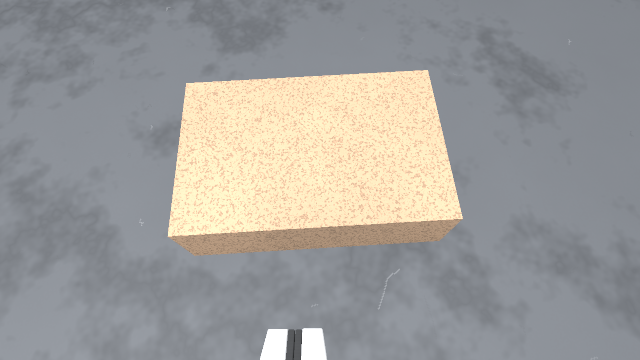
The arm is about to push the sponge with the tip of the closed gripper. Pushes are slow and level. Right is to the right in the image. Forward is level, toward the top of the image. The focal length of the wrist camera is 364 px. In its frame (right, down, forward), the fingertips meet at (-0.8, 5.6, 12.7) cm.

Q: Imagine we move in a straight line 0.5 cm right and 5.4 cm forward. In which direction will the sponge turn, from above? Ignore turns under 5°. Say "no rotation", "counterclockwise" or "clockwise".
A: no rotation
